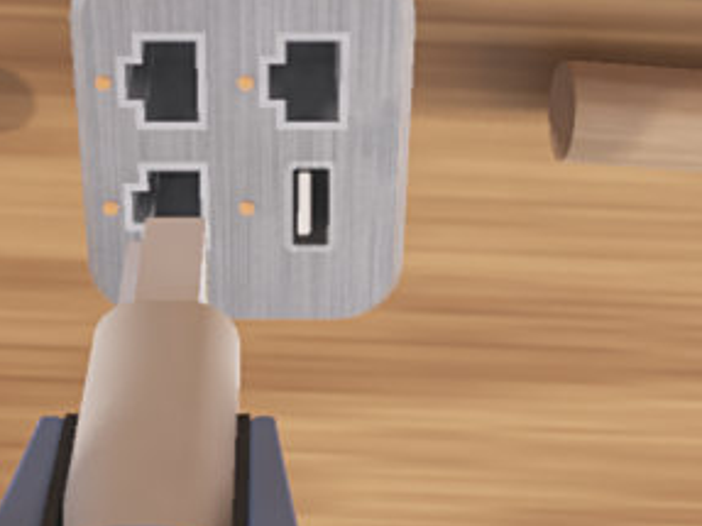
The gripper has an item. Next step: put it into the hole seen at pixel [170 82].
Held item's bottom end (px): [177, 258]
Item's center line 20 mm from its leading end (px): [163, 388]
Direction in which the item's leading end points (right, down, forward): [0.00, -0.41, 0.91]
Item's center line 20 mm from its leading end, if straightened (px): [163, 388]
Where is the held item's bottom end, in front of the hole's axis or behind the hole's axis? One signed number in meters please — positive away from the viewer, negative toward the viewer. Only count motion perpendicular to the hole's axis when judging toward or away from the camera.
0.009
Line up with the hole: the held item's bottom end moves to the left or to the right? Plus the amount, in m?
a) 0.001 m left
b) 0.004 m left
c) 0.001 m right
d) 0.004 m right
b
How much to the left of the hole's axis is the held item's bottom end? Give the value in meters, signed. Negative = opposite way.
-0.004
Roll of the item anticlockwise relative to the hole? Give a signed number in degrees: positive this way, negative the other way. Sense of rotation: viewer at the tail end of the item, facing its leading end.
0
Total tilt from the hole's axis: 0°
